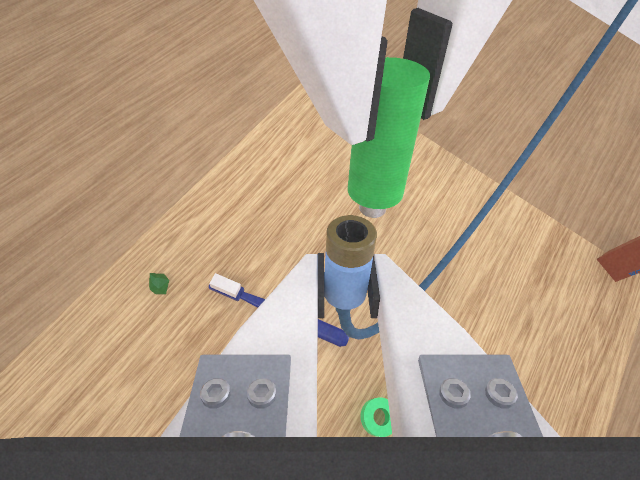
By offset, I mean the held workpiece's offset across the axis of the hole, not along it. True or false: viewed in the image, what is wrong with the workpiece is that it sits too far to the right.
True
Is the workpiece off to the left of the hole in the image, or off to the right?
It's off to the right.
